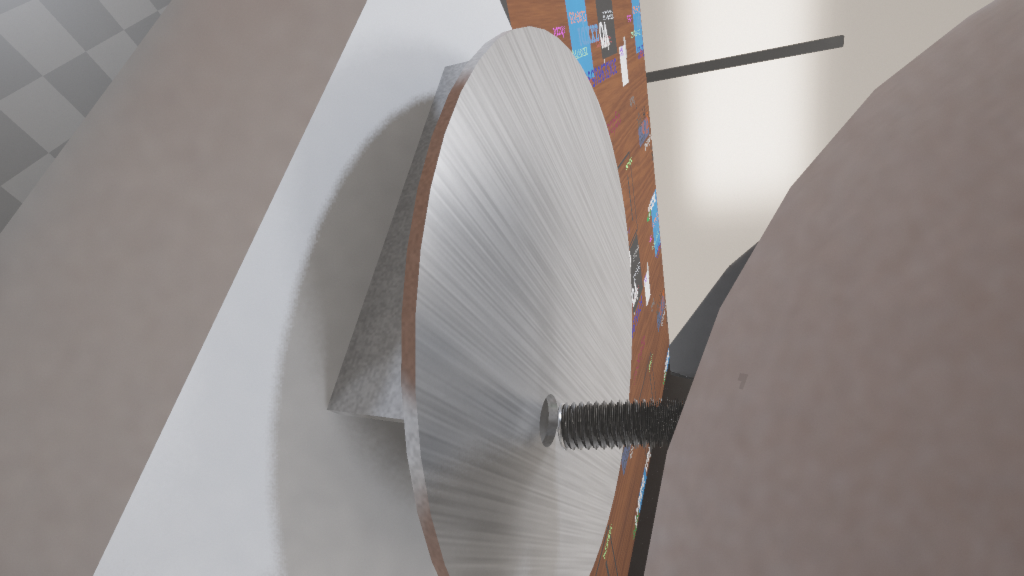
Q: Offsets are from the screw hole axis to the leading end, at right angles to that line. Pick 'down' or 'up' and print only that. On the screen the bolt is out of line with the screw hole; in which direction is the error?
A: down
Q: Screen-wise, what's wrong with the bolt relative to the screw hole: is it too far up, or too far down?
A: It's too far down on the screen.
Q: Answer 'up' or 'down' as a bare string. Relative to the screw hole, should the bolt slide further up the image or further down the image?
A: up
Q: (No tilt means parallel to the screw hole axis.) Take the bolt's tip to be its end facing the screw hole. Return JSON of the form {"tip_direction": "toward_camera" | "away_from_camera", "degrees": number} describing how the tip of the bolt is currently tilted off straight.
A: {"tip_direction": "toward_camera", "degrees": 5.4}
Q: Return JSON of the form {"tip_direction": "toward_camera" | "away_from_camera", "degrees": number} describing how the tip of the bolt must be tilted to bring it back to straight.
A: {"tip_direction": "away_from_camera", "degrees": 5.4}
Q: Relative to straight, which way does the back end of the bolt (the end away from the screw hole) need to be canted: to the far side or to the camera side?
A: Camera side
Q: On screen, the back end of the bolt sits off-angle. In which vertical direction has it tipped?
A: Up
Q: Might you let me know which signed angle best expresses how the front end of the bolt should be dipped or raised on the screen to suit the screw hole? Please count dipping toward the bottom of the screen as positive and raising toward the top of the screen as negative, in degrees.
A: -8.0°
